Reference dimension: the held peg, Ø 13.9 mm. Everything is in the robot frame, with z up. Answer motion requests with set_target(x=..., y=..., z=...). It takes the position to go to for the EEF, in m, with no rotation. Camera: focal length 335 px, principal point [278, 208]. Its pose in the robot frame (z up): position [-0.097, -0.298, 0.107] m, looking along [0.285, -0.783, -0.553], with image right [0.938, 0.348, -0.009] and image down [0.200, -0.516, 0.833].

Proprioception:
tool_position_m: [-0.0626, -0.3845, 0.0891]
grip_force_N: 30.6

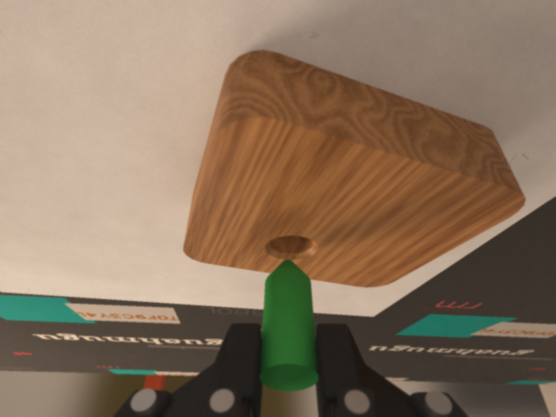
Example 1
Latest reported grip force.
30.6 N
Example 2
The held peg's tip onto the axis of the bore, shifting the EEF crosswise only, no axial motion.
set_target(x=-0.0618, y=-0.3832, z=0.0891)
